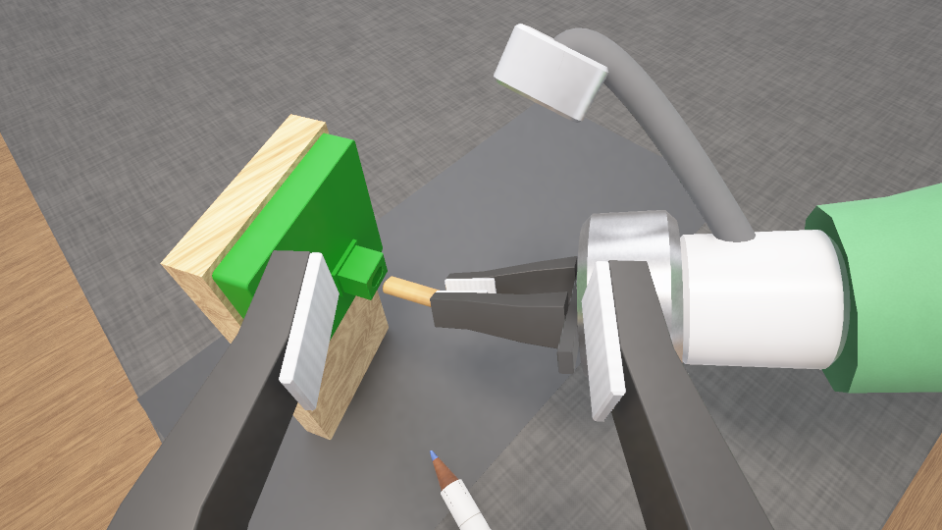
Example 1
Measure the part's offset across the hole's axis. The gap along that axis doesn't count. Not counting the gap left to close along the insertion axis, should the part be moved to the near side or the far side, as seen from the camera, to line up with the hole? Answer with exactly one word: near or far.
near
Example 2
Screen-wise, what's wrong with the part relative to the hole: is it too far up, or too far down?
It's too far down on the screen.
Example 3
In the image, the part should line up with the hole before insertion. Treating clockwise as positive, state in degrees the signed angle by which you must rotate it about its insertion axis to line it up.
-29.7°
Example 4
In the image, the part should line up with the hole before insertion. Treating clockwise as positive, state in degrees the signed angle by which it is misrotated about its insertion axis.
+29.7°
